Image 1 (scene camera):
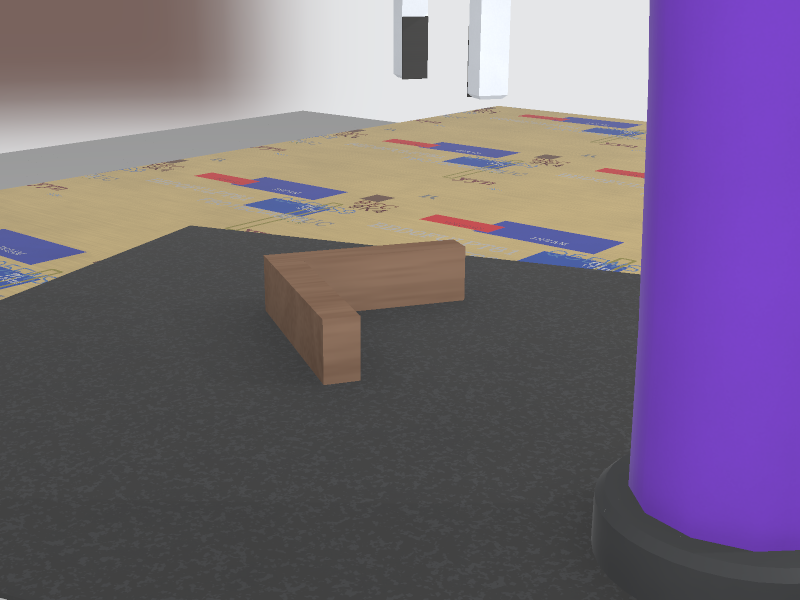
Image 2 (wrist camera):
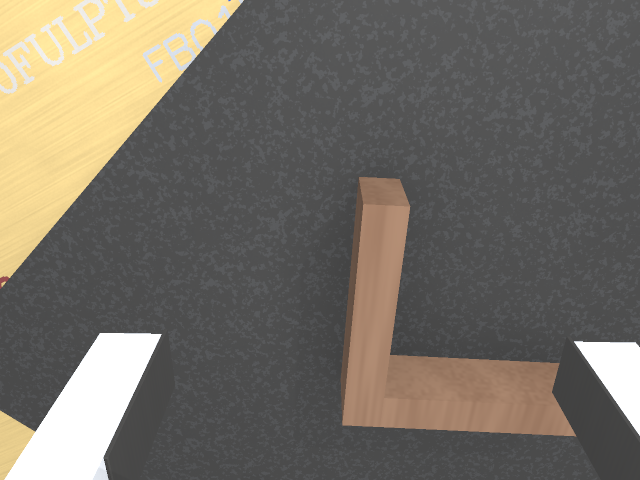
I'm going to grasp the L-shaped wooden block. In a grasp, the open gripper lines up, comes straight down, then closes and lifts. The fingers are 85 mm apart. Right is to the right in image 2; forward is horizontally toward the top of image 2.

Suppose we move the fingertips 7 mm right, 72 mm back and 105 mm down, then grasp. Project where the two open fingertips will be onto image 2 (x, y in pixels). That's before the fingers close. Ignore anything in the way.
(266, 338) and (451, 341)

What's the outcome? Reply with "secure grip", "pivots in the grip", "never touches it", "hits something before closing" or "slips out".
secure grip

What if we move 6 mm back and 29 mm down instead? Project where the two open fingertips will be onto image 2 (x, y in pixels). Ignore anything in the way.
(202, 307) and (511, 312)
